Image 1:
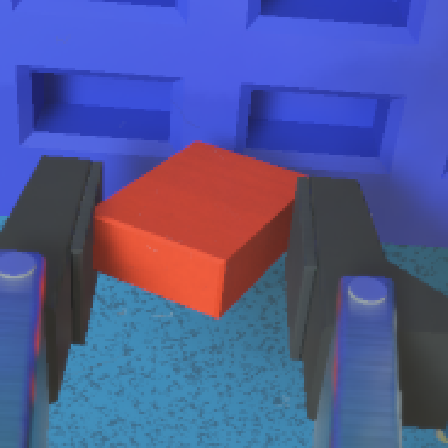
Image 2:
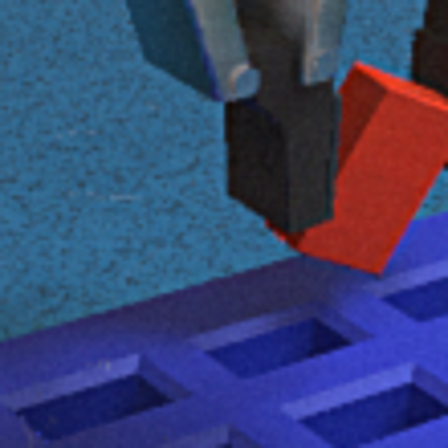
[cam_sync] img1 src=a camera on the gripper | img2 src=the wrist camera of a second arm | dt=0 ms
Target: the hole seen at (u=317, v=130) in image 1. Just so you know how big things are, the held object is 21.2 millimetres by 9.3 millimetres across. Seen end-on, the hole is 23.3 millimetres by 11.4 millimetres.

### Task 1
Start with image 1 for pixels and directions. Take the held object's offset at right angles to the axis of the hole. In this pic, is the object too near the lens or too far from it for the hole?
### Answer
Too far
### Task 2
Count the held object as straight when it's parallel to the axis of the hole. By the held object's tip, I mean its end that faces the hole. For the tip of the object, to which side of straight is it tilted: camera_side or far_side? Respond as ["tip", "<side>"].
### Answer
["tip", "far_side"]
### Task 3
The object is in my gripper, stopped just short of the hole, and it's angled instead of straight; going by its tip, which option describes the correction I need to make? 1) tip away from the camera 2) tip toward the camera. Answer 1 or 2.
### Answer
2
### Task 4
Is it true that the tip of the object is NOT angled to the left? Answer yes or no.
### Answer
yes
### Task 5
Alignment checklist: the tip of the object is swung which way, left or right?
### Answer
right
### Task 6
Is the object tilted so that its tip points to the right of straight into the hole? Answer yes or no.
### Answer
yes
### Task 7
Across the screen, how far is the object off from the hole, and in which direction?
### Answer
11.1 mm to the left
